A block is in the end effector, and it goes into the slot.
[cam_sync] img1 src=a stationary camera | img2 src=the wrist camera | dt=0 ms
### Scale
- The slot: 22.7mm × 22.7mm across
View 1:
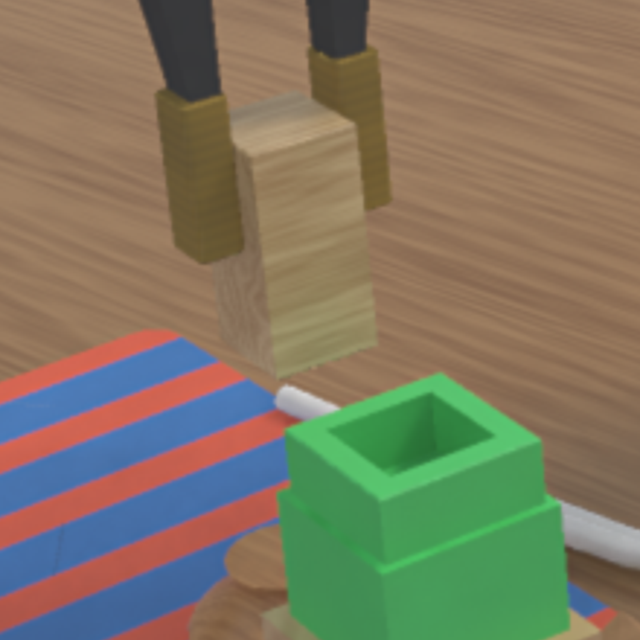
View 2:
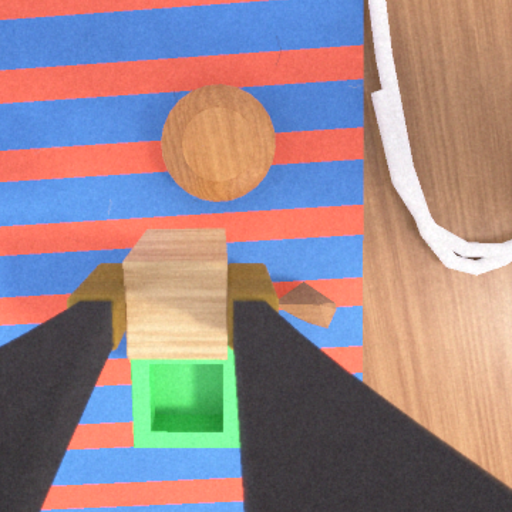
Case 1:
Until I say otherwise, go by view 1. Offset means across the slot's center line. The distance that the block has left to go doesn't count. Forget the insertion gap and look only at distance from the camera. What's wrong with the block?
Too far from the camera.
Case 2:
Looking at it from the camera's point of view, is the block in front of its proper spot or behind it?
behind
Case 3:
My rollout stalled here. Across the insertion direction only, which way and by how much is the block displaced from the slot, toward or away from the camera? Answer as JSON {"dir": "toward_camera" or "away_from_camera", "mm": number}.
{"dir": "away_from_camera", "mm": 38}
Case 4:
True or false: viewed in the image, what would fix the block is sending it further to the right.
True
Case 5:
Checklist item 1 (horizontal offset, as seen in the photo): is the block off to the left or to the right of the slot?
Left
